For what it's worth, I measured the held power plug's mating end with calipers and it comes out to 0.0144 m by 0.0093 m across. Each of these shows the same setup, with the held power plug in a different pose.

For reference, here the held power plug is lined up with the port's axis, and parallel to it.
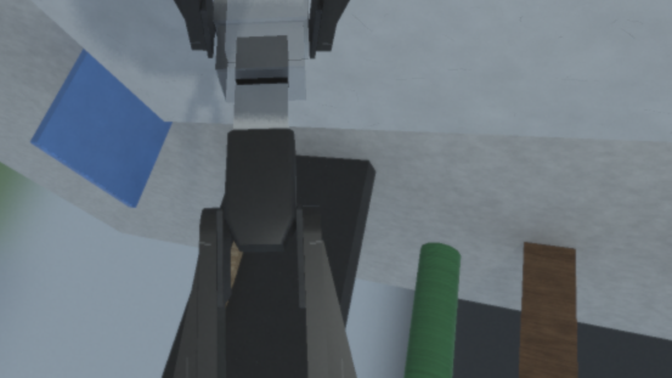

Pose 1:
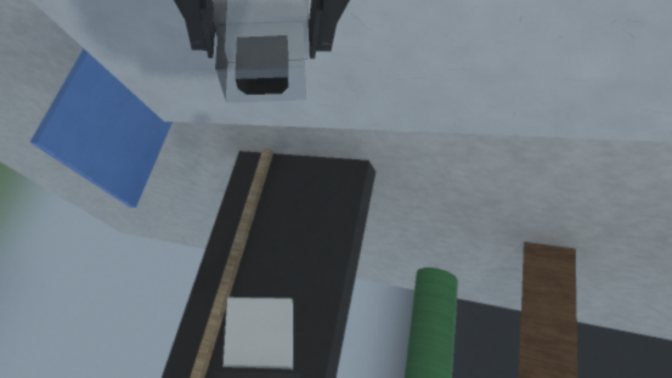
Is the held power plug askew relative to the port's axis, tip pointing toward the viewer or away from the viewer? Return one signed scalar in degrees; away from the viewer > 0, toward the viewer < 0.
3

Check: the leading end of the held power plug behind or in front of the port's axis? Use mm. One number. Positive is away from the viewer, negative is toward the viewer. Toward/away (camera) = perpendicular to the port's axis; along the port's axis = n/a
1.8
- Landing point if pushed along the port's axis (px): (263, 89)
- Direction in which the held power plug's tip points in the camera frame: [0.03, -0.83, 0.56]

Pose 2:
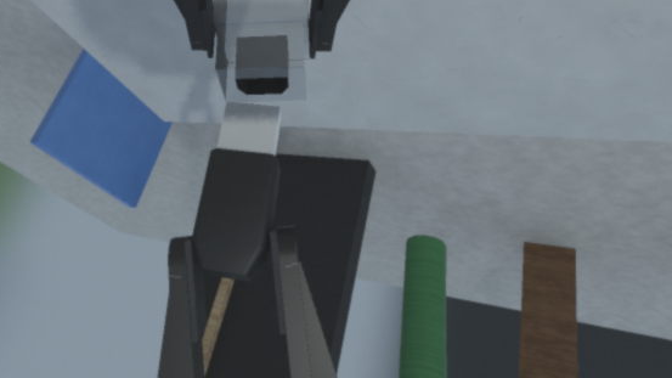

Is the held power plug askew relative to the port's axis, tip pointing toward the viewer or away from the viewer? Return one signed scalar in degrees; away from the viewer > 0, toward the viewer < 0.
0

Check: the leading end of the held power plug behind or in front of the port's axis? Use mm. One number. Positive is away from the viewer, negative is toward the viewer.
-0.9
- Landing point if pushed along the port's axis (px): (255, 84)
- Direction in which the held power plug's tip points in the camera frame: [0.15, -0.85, 0.51]

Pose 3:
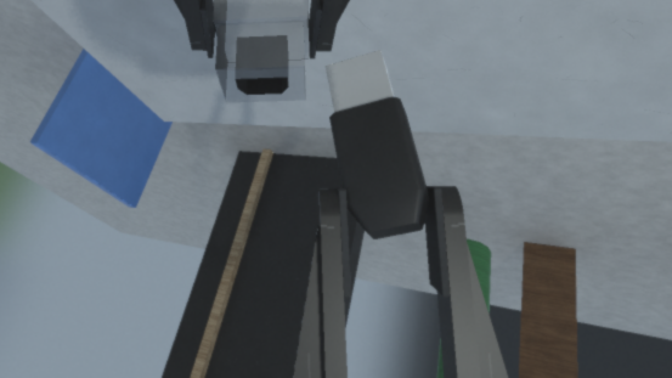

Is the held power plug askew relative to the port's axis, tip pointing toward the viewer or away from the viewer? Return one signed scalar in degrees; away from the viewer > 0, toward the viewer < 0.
0

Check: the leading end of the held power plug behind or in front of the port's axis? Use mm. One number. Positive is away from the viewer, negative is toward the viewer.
-11.3
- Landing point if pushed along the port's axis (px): (356, 61)
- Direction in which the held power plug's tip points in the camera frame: [-0.10, -0.85, 0.52]

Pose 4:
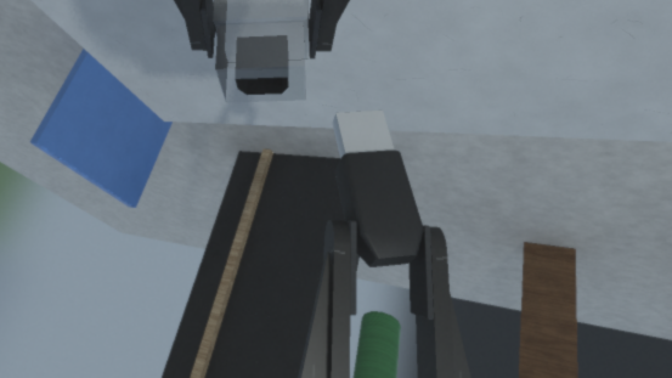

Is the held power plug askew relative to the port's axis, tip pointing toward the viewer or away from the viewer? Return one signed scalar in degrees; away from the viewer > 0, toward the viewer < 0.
4

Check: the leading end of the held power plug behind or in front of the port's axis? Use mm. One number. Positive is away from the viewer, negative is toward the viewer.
17.5
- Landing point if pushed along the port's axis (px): (354, 111)
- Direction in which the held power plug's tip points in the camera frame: [-0.12, -0.80, 0.58]

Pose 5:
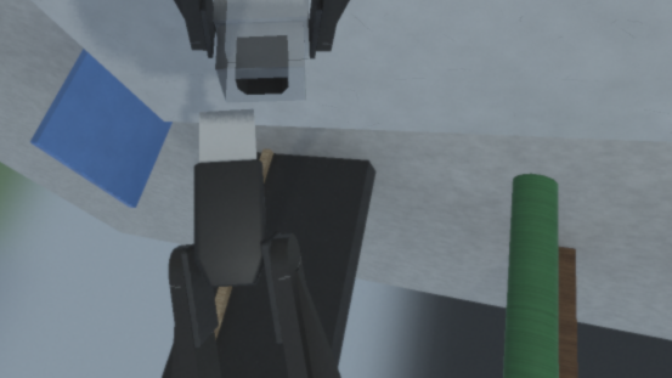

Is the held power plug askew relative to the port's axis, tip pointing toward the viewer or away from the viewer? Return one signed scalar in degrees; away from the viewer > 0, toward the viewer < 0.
-6

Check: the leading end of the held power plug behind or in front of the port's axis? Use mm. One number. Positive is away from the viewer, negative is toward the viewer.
-0.4
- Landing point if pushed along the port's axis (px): (229, 84)
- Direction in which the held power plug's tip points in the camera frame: [-0.06, -0.91, 0.42]

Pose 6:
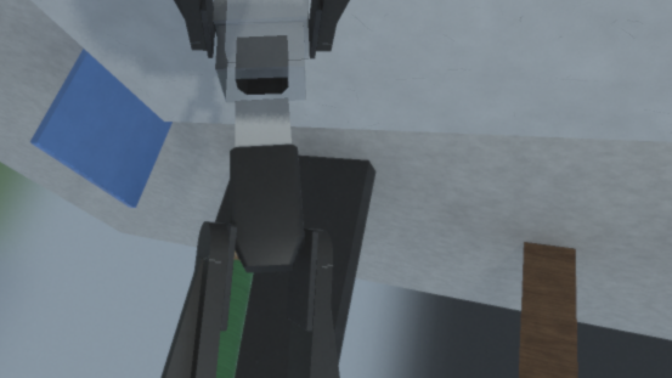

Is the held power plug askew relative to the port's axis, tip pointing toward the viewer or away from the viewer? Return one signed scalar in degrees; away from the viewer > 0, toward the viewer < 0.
1

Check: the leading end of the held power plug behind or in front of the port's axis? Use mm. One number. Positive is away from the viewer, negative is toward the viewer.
0.0
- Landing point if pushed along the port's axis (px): (262, 86)
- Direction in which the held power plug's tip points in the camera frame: [-0.04, -0.85, 0.53]

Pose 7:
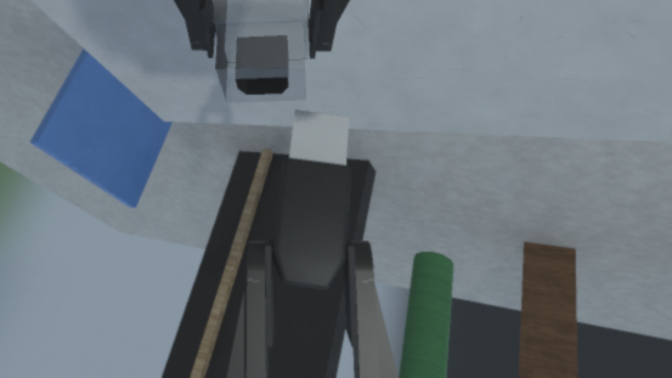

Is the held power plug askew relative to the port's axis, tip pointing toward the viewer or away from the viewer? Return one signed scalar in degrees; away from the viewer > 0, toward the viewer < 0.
-3

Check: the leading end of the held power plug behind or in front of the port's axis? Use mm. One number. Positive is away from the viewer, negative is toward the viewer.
1.5
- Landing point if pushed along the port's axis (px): (318, 88)
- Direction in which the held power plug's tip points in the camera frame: [0.13, -0.87, 0.47]
